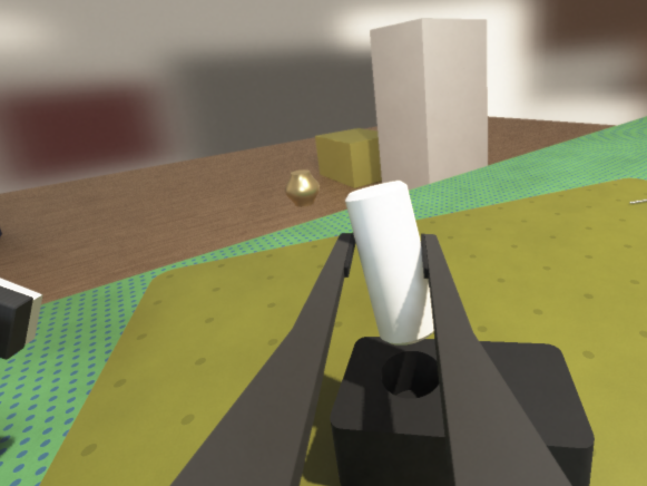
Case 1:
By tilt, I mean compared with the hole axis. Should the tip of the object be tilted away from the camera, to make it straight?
Yes
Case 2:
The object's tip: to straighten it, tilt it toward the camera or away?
Away, by 12.3°.
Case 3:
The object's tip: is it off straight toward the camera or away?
Toward, by 12.3°.
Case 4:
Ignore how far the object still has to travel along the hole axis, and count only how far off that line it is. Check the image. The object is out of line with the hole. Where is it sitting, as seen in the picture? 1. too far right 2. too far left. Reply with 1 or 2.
1
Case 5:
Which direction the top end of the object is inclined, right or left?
It is inclined to the left.
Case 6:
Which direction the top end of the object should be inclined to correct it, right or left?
It should be inclined to the right.
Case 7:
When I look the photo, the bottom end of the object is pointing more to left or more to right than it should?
right
